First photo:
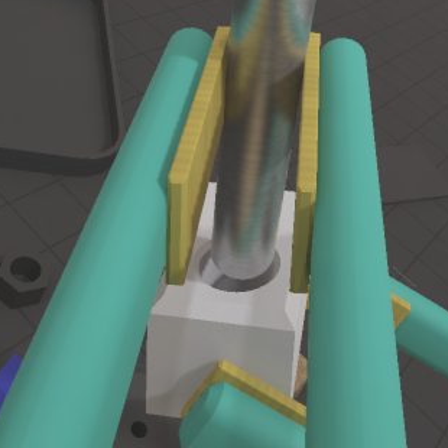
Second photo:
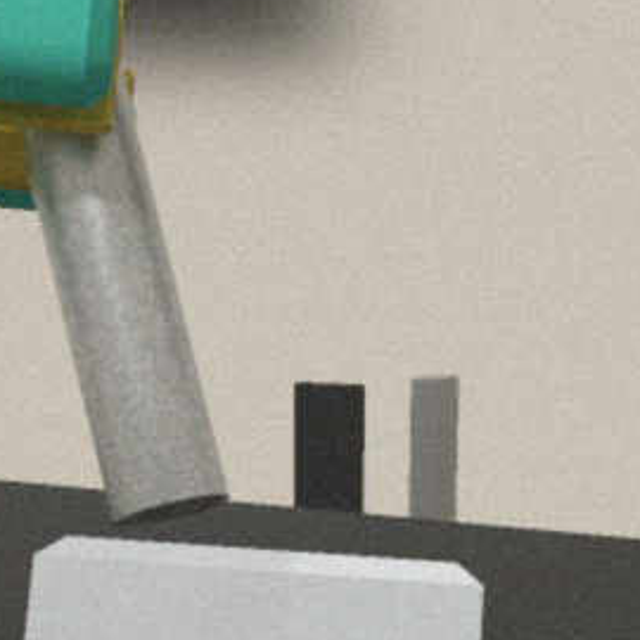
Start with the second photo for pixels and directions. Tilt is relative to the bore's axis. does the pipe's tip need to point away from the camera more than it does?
no

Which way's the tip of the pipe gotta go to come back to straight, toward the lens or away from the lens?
Toward

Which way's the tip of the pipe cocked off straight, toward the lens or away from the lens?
Away

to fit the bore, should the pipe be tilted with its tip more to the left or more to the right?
left

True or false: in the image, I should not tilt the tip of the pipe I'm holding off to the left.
False

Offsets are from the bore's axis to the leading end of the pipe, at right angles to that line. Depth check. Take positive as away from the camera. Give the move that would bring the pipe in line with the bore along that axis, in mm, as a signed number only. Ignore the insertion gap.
+1.0

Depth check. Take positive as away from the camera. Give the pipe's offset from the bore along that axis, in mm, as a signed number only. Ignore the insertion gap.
-1.0

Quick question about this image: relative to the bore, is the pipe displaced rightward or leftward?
It's displaced leftward.

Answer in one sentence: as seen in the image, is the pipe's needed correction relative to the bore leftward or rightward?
Its needed correction is rightward.

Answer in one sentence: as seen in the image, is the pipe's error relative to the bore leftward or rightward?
Its error is leftward.
